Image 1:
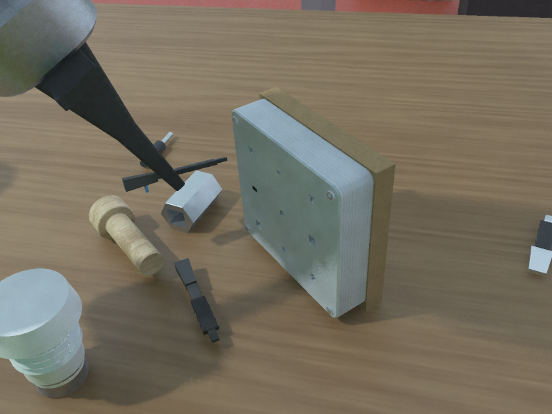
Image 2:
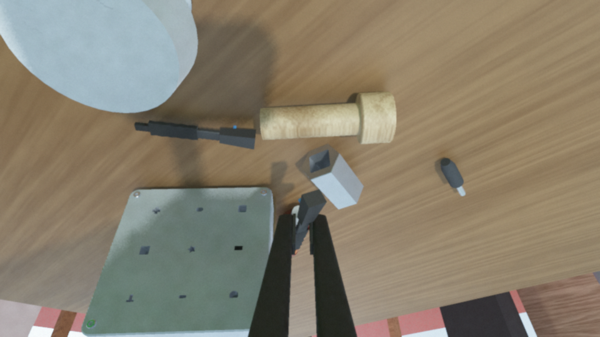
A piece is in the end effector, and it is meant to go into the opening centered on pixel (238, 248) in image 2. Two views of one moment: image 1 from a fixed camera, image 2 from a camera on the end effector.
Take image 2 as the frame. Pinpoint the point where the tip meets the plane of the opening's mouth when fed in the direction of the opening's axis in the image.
(290, 254)
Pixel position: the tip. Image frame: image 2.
(290, 253)
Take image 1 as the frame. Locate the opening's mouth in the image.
(254, 188)
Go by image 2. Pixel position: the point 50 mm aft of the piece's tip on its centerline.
(308, 212)
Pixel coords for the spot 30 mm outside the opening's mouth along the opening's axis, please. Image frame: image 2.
(230, 222)
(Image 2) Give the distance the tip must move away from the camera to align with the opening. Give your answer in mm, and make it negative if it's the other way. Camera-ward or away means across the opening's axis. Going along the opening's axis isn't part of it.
11.2
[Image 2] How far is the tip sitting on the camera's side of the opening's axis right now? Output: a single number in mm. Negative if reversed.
11.2
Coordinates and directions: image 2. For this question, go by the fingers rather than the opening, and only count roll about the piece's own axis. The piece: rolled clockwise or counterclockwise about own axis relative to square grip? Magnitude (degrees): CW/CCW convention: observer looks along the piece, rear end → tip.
Hard to tell from this view: somewhere between 5 deg counterclockwise and 41 deg counterclockwise. A closer look or another angle would help.
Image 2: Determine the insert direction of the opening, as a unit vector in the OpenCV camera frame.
[-0.01, 0.62, 0.78]
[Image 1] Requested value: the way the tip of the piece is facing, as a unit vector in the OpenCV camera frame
[0.92, -0.27, 0.30]
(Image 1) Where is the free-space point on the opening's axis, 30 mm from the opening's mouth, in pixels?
(209, 209)
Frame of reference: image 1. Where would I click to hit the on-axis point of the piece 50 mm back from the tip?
(145, 179)
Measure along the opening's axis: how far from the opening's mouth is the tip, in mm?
0.6 mm
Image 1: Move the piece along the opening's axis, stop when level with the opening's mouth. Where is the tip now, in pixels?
(227, 158)
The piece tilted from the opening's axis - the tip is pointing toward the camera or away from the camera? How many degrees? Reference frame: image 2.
away, 4 deg
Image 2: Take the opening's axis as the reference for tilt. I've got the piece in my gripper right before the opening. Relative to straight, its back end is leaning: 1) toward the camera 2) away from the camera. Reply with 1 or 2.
1
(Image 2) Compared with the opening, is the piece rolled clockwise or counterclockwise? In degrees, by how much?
Hard to tell from this view: somewhere between 12 deg counterclockwise and 48 deg counterclockwise. A closer look or another angle would help.
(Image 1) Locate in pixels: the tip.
(226, 158)
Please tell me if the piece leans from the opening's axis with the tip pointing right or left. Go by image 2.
left
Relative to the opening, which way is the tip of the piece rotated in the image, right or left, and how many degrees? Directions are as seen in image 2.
Left, 10 degrees
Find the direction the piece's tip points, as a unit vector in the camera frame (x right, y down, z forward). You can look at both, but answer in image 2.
[-0.20, 0.59, 0.79]
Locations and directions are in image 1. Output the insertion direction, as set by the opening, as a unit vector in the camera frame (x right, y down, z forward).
[0.83, -0.39, 0.40]
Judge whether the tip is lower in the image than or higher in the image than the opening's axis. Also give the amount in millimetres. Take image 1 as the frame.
higher, 23.0 mm
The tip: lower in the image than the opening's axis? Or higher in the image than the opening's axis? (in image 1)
higher
